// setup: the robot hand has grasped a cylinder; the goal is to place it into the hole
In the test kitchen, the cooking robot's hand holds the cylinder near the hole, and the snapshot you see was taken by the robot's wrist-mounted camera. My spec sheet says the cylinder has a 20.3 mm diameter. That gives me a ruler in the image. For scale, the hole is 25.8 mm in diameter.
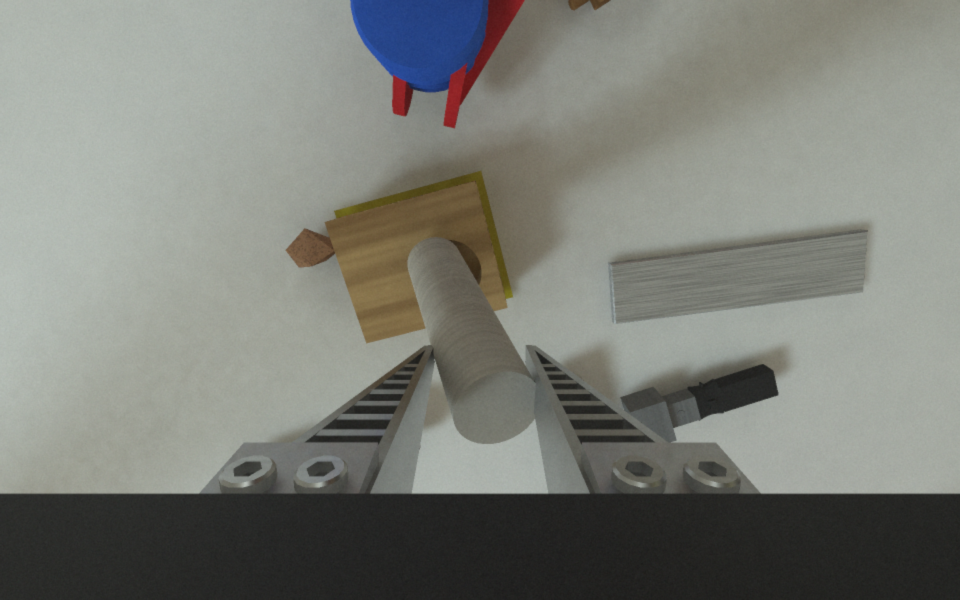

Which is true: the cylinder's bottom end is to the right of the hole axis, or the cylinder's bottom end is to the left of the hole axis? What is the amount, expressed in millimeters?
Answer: Left, 4.8 mm
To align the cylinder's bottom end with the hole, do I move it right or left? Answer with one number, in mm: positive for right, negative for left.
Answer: 4.8
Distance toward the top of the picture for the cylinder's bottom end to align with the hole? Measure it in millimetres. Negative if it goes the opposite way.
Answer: -4.9
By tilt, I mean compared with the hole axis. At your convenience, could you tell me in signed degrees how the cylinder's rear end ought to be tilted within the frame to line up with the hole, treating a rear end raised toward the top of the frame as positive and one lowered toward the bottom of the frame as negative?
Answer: +13°
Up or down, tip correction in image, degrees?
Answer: Down 13°
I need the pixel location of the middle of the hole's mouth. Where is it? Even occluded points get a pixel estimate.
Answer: (448, 273)
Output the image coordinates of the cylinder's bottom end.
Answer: (434, 262)
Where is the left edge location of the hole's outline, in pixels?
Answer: (415, 273)
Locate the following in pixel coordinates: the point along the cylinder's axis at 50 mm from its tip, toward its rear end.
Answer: (464, 331)
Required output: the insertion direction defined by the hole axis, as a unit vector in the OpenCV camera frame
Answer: [0.00, -0.26, 0.97]
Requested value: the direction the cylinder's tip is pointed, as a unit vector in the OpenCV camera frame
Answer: [-0.25, -0.45, 0.85]
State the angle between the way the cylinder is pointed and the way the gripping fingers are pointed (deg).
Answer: 19°
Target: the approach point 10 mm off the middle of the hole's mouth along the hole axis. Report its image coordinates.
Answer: (446, 278)
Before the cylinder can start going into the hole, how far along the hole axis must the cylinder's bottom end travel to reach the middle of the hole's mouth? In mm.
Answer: Hard to tell when looking along the axis: probably 0 to 13 mm. A look from the side would settle it.
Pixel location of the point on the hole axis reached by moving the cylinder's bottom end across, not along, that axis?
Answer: (447, 275)
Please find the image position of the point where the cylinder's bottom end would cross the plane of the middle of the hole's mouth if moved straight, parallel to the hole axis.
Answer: (435, 260)
